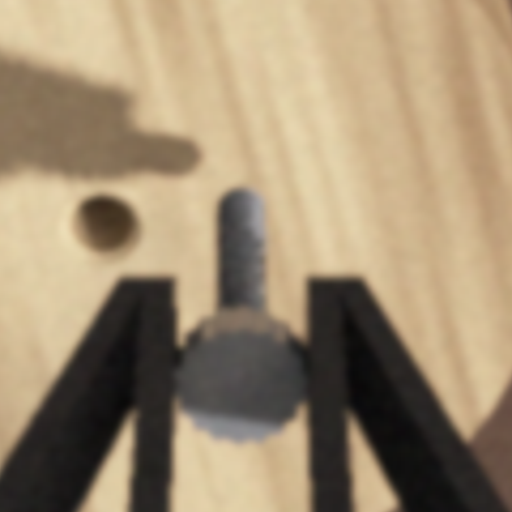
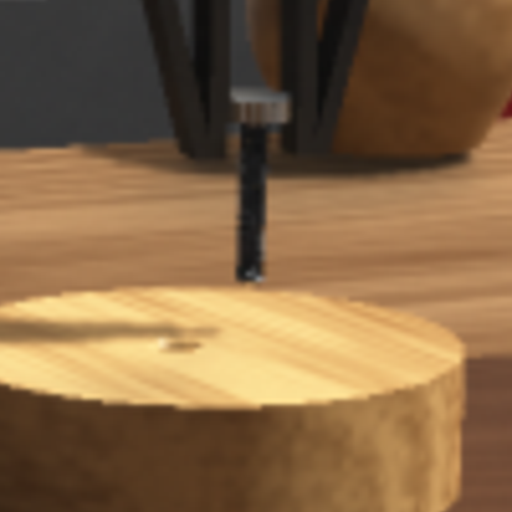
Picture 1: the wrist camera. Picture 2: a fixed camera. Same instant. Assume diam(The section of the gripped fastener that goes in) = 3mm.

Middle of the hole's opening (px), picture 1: (101, 228)
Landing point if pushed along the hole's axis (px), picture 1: (240, 166)
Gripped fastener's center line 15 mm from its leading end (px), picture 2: (254, 129)
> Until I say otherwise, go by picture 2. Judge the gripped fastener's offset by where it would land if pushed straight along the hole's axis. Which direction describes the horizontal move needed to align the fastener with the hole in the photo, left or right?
Left
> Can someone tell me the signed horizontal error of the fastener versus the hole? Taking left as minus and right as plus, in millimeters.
+7.0 mm
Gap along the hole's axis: 5.1 mm
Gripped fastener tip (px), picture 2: (249, 280)
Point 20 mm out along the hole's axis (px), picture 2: (179, 140)
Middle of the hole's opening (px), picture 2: (175, 344)
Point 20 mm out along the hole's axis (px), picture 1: (82, 411)
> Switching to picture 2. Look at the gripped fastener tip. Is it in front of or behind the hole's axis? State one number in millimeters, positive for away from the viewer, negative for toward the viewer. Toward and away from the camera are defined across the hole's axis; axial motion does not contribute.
6.6
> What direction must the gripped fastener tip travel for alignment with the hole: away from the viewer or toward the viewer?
Toward
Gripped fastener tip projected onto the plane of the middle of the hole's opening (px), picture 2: (248, 331)
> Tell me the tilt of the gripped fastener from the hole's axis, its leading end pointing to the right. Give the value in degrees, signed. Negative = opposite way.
-1
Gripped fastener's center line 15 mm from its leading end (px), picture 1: (241, 351)
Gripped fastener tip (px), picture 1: (240, 206)
